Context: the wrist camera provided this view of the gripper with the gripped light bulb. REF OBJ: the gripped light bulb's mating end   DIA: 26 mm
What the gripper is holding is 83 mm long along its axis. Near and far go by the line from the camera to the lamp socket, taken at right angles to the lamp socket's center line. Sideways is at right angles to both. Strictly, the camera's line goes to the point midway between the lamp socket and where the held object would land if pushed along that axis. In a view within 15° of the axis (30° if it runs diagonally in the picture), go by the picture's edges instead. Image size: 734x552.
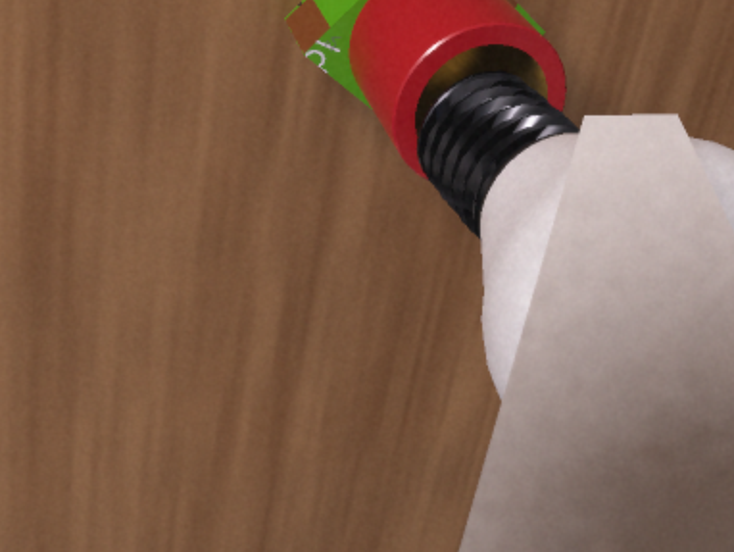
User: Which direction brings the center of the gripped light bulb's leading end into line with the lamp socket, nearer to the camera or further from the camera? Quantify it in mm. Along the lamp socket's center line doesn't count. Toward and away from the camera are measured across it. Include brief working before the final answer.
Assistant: Leading end at (476, 130), lamp socket at (483, 109)
Gap along the axis ≈ 1.4 mm
Pushed straight in, it lands at (473, 126)
Its miss has a component of 8.0 px further from the camera
Scale that way ≈ 4.25 px/mm
Offset = 8.0 / 4.25 = 1.9 mm
=> 1.9 mm nearer
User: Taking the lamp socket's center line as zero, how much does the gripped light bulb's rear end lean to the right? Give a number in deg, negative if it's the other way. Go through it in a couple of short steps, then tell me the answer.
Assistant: Leading end at (476, 130)
20 mm back along its center line: (530, 184)
If it were straight, that would be at (519, 188)
The difference has a component of 11.2 px to the right
At about 5.87 px/mm, that's 11.2 / 5.87 = 1.9 mm
Its rear end leans asin(1.9 / 20) = 5° that way, so its leading end points to the left
=> 5
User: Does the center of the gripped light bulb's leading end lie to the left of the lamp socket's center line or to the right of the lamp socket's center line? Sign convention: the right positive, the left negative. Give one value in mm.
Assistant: -3.4
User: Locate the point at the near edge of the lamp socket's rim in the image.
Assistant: (447, 61)
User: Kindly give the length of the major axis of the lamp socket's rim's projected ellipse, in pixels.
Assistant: 143
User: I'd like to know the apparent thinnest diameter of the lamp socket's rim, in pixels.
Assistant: 113
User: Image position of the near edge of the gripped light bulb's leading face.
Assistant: (445, 90)
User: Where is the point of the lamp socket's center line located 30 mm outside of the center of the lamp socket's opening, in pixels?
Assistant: (552, 197)
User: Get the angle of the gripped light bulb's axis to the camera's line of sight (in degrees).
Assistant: 41
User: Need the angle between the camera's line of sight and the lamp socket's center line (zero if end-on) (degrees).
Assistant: 37
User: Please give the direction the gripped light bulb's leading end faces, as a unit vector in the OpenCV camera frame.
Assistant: [-0.52, -0.44, 0.74]
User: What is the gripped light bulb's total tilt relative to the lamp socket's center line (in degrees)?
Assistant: 6
